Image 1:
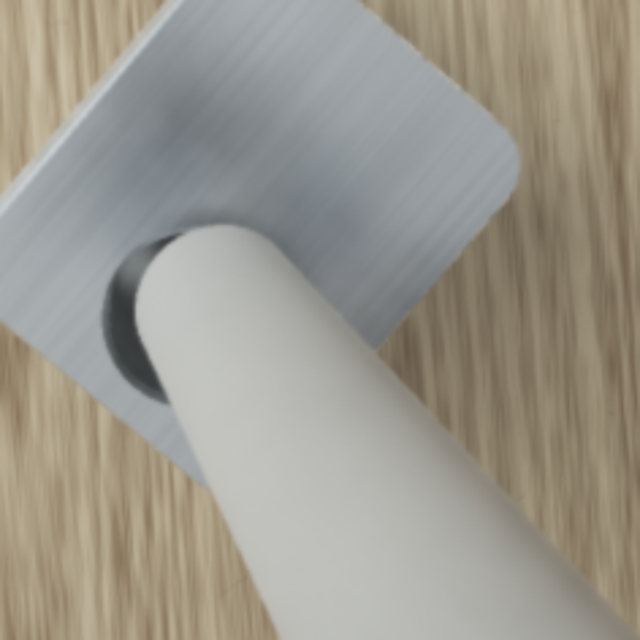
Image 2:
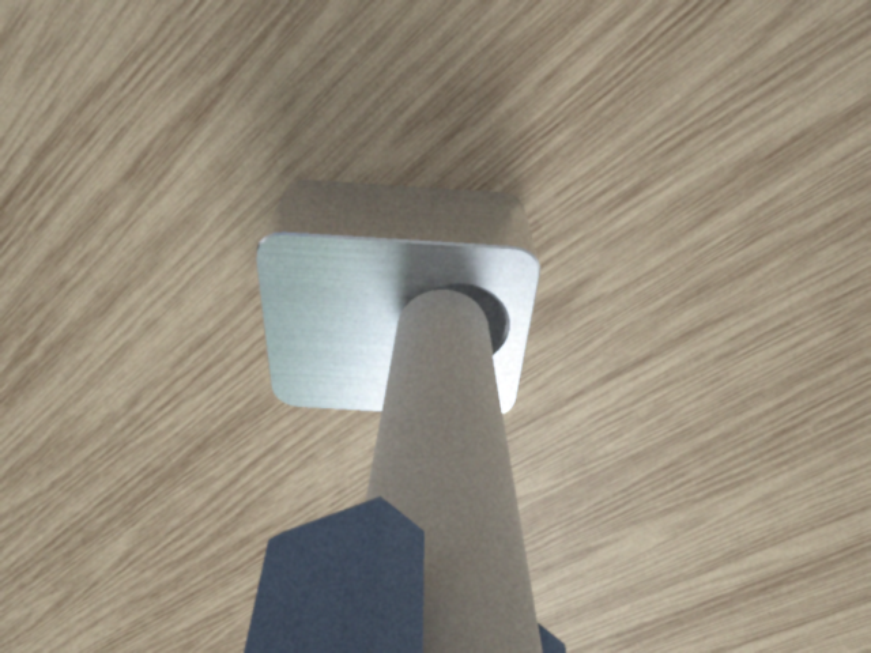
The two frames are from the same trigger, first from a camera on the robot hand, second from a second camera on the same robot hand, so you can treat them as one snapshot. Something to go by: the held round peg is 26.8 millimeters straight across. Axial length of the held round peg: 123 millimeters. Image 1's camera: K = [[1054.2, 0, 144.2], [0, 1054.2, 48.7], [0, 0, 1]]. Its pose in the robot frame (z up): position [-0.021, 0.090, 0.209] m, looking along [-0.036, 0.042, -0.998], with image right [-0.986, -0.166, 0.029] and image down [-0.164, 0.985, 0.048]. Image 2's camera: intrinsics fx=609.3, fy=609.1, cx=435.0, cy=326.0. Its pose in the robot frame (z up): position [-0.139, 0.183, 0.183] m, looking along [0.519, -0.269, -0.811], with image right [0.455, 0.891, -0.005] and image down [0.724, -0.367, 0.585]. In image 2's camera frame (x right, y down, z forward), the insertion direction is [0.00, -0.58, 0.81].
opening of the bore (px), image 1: (193, 318)
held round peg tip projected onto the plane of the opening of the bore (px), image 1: (214, 297)
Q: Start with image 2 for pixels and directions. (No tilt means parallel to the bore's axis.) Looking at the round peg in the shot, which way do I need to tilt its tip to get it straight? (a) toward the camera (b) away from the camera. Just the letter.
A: a
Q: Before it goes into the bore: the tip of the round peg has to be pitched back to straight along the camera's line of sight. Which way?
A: Toward the lens
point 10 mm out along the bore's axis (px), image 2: (459, 347)
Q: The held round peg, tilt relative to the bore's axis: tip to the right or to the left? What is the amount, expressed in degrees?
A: 0°
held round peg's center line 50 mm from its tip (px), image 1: (332, 475)
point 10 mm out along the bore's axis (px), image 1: (198, 337)
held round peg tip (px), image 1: (216, 304)
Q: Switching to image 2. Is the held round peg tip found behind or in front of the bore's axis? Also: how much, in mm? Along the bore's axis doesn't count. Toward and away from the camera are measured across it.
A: in front, 0.8 mm
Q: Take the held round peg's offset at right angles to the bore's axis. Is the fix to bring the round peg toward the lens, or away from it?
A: Away from the lens, 0.8 mm.
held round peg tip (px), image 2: (442, 333)
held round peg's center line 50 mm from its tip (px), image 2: (441, 428)
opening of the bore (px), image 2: (458, 327)
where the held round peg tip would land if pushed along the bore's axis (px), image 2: (442, 325)
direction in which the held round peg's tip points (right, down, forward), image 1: [-0.20, -0.17, 0.96]
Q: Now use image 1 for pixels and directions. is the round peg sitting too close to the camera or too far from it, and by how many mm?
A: too close to the camera, 2.4 mm
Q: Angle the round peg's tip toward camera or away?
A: away
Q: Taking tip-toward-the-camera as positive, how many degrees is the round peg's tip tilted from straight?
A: 10 degrees
